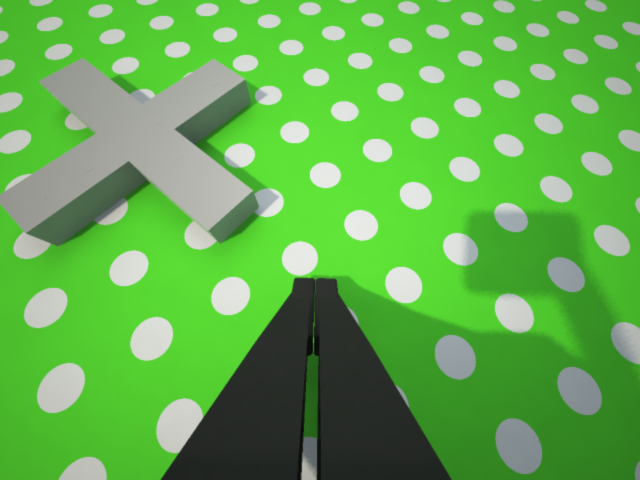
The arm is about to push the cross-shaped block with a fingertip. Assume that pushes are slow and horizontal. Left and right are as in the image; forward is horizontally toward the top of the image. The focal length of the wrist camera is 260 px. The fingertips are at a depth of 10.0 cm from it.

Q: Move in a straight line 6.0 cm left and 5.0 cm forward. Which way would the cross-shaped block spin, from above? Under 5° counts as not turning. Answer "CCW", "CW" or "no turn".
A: no turn

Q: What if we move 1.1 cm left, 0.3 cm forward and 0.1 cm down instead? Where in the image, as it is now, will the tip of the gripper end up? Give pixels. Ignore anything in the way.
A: (286, 278)

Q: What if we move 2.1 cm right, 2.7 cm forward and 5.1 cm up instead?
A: (404, 128)

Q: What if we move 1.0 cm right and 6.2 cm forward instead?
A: (336, 158)
